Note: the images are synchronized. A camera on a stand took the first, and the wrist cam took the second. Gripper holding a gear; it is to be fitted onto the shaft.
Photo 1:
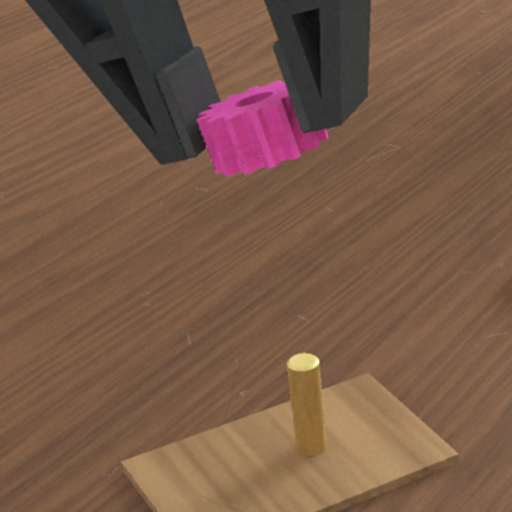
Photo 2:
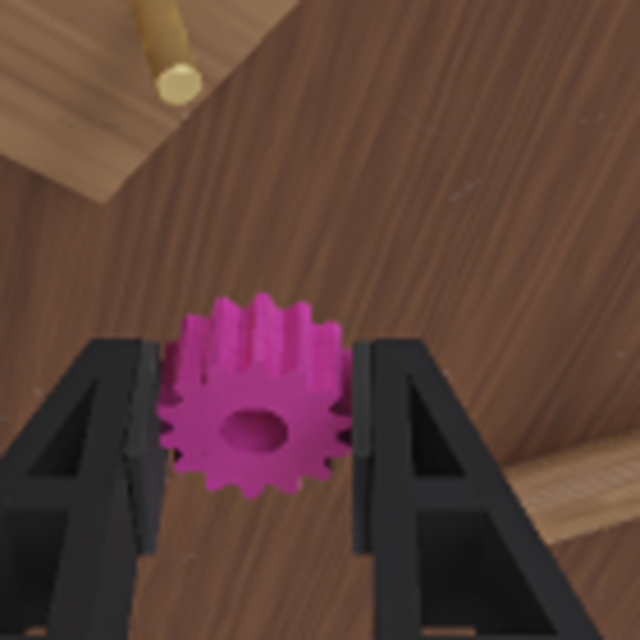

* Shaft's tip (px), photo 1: (302, 360)
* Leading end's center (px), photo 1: (272, 152)
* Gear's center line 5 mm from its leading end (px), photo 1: (262, 124)
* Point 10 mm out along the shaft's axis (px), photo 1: (298, 314)
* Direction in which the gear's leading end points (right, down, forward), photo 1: [0.27, 0.88, 0.39]
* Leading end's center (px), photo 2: (259, 364)
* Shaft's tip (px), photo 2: (179, 88)
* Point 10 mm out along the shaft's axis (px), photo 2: (195, 136)
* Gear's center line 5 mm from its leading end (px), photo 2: (256, 398)
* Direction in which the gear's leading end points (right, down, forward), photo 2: [0.00, -0.61, 0.79]
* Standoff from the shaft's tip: 44.3 mm
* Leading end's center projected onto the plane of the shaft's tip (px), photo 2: (179, 112)
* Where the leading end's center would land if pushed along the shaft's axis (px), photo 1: (294, 370)
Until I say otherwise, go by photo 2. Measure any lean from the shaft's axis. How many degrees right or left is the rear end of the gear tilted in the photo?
15° left.
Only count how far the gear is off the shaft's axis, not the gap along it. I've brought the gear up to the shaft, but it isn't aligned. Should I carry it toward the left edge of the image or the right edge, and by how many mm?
The right edge, 1.0 mm
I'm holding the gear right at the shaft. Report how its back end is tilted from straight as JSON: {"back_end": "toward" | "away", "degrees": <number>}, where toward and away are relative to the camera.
{"back_end": "toward", "degrees": 7}
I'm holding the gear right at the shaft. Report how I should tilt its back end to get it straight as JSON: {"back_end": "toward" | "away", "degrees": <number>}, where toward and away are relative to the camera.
{"back_end": "away", "degrees": 7}
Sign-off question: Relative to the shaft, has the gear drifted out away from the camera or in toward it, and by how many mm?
Out away from the camera, 3.7 mm
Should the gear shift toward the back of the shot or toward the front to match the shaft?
Toward the front
